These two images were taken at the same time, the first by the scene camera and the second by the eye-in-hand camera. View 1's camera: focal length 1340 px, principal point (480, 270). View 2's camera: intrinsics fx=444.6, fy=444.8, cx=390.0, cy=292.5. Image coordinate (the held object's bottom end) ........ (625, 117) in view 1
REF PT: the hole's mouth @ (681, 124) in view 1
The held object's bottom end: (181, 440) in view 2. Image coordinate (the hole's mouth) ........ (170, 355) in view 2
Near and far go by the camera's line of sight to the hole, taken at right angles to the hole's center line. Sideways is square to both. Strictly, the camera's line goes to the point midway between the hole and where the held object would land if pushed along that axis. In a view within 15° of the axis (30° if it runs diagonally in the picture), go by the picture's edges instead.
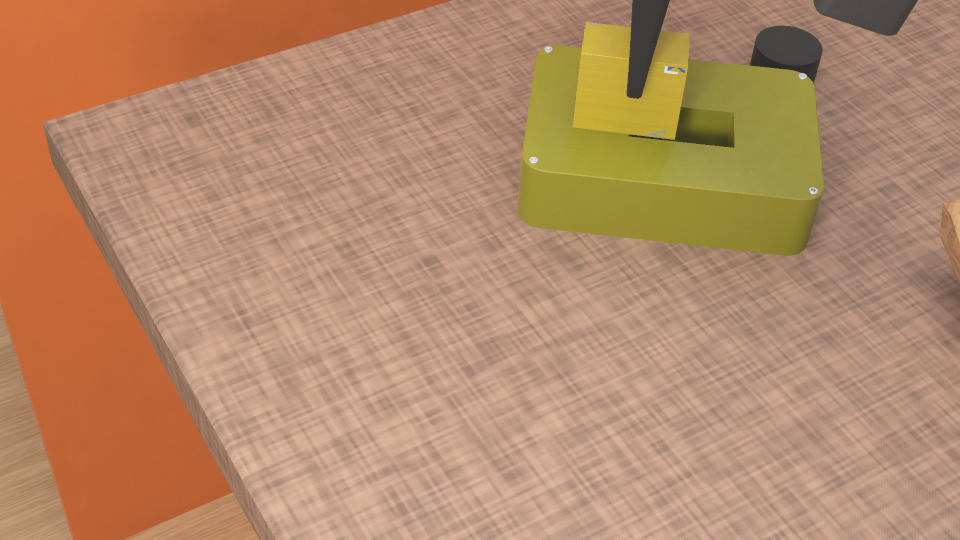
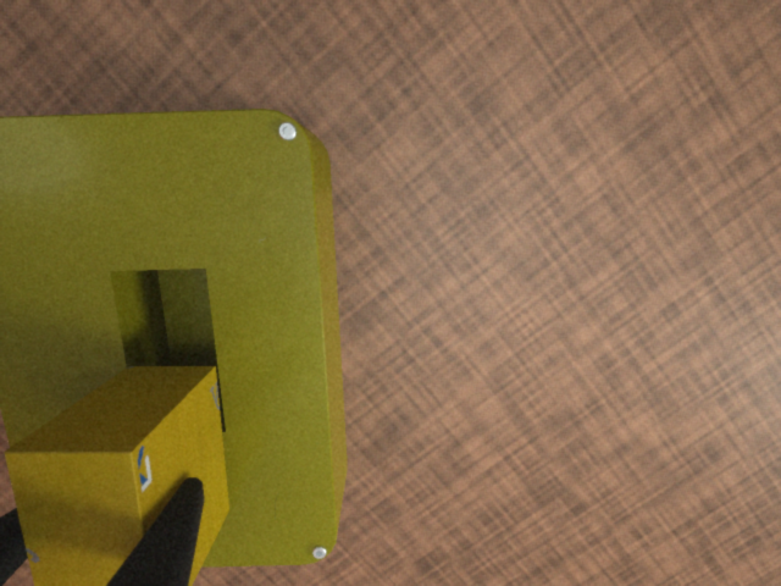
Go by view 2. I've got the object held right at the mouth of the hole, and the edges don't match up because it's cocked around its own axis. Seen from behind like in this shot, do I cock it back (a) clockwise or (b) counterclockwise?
b
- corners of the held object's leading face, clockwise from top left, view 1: (577, 95), (676, 107), (674, 140), (572, 127)
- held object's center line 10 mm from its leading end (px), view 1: (627, 100)
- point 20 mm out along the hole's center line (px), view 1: (688, 89)
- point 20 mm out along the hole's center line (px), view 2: (128, 386)
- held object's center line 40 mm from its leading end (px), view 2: (89, 553)
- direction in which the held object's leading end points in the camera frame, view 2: [0.00, -0.23, 0.97]
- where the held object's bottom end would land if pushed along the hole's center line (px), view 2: (182, 439)
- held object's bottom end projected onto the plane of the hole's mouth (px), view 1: (625, 118)
